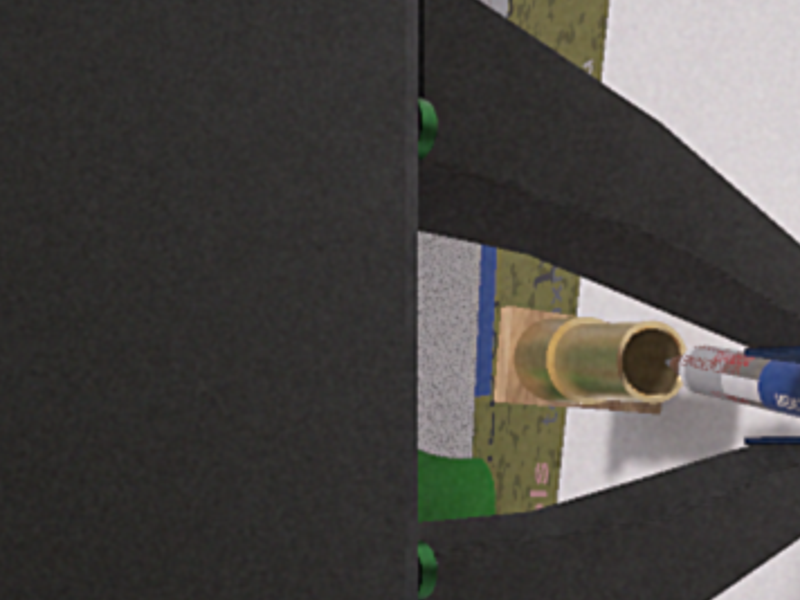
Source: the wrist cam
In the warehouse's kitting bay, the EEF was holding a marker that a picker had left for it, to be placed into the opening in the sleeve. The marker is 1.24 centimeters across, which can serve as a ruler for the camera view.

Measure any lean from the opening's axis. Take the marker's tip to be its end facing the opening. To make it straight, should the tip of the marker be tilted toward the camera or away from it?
The tip should be tilted 3° toward the camera.
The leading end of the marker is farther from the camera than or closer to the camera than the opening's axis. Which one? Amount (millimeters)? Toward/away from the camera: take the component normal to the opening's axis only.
1.4 mm farther
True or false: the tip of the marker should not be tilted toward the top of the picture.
True
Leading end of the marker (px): (668, 362)
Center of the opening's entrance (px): (653, 361)
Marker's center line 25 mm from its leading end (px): (718, 372)
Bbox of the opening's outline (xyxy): [623, 327, 683, 395]
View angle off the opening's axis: 31°
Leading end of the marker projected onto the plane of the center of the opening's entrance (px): (658, 362)
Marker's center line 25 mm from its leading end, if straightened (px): (723, 363)
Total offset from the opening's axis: 1.4 mm
